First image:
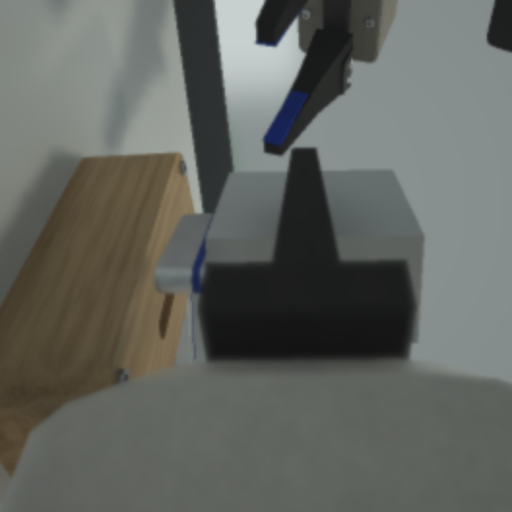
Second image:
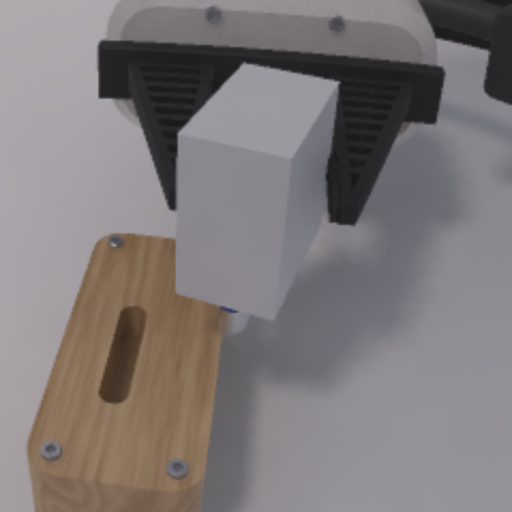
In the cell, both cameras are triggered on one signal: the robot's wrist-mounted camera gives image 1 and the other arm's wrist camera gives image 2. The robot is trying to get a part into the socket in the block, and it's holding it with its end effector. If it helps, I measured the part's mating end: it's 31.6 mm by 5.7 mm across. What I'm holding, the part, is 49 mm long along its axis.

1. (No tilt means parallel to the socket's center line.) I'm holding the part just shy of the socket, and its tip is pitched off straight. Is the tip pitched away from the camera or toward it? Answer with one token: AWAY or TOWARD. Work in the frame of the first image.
TOWARD
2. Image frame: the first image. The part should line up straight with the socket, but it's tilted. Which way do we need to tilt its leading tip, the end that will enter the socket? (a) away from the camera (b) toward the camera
a
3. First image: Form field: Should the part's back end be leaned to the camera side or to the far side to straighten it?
The back end should be leaned 2° to the camera side.
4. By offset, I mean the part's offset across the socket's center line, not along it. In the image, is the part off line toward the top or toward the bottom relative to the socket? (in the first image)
Toward the top
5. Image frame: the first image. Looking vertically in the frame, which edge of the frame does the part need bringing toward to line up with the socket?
The bottom edge
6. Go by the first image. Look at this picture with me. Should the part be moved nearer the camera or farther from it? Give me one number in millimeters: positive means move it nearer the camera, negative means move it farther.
-30.3 mm
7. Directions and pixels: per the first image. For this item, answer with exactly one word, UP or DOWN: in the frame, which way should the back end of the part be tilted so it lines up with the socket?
UP
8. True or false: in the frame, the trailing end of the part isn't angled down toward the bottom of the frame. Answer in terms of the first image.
False
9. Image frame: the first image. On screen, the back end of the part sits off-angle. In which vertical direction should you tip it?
Up
